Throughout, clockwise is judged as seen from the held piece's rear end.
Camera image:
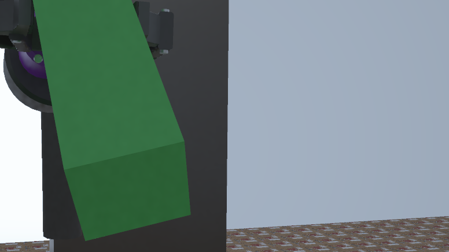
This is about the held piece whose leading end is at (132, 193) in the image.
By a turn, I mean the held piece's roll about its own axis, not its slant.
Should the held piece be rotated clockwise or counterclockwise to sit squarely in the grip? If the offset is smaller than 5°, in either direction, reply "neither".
counterclockwise
